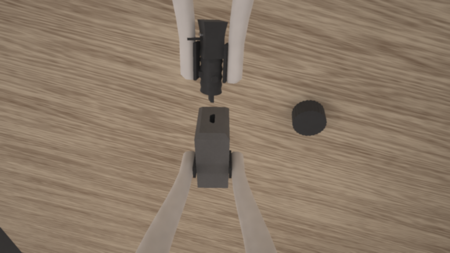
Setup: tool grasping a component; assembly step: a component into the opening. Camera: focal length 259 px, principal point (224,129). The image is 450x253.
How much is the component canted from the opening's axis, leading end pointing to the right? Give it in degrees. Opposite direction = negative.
-2
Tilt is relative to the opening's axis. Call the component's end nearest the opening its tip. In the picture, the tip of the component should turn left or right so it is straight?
right
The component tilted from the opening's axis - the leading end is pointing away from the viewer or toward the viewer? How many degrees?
11 degrees toward
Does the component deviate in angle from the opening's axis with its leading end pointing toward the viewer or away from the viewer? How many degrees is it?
11 degrees toward
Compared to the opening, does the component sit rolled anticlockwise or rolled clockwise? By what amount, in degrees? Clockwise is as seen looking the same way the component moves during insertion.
Unclear from this view: somewhere between 0 degrees and 31 degrees anticlockwise. A closer look or another angle would help.
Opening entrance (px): (212,118)
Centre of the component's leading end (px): (210,100)
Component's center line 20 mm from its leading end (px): (211,60)
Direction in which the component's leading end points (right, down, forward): [-0.04, 0.90, 0.44]
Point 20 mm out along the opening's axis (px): (211,84)
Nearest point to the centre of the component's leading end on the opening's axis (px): (211,99)
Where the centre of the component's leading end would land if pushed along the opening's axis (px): (211,120)
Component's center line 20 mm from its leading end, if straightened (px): (210,63)
